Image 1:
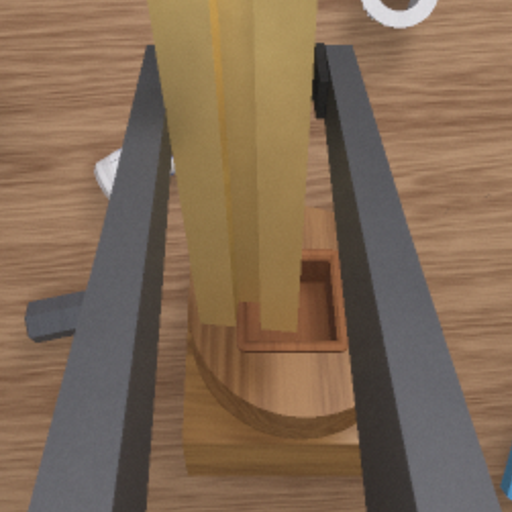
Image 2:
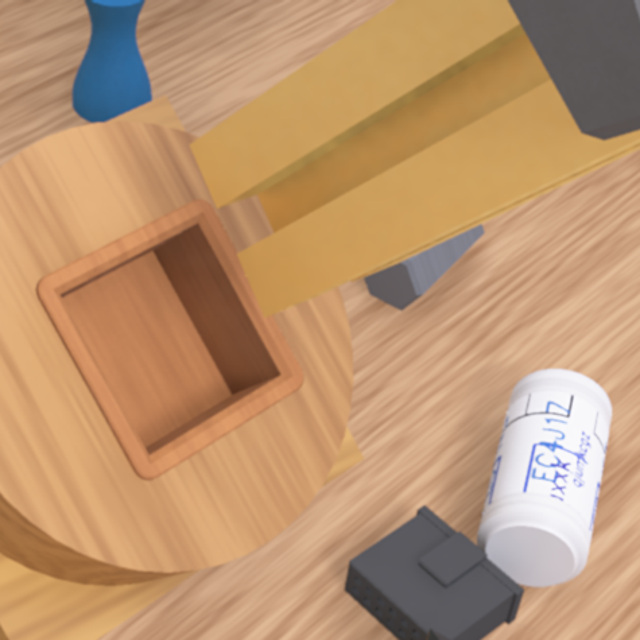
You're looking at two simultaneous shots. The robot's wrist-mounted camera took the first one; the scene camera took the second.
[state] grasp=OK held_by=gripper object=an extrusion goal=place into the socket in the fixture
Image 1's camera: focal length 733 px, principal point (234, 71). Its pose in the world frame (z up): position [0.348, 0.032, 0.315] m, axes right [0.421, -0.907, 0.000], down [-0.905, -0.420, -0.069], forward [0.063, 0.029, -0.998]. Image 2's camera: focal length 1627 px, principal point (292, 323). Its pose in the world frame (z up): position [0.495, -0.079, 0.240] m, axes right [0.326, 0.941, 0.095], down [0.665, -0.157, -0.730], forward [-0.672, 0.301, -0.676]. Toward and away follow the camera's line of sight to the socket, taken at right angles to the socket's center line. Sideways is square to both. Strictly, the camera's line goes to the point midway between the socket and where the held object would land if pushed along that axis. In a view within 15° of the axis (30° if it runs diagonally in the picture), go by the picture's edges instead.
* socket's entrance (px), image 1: (290, 297)
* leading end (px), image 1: (252, 282)
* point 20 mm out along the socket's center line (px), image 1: (293, 270)
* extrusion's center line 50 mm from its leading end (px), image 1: (249, 197)
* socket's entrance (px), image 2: (177, 334)
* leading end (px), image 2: (297, 205)
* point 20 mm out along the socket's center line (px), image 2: (232, 306)
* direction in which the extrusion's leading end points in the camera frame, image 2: [-0.53, 0.25, 0.81]
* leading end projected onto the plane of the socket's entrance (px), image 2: (212, 254)
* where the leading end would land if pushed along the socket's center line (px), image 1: (251, 322)

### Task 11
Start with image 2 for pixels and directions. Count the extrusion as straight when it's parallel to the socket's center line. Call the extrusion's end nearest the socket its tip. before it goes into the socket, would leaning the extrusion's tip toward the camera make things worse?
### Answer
yes

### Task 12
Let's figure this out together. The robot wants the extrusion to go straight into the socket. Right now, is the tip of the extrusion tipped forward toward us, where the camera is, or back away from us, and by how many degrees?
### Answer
Forward toward us, 2.1 degrees.

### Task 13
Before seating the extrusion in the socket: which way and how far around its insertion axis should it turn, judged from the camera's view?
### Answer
counterclockwise 6.3°

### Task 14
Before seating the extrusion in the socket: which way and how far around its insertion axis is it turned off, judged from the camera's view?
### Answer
clockwise 6.3°

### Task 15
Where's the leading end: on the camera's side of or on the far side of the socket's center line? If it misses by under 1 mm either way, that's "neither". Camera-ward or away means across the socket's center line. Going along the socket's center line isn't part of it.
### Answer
far side

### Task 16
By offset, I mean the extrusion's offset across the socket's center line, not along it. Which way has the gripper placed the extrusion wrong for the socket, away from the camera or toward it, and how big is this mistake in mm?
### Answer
Away from the camera, 14 mm.

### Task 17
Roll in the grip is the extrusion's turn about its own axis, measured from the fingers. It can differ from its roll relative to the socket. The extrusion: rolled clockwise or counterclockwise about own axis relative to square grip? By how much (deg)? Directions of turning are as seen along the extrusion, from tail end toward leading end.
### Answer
clockwise, 6.3°
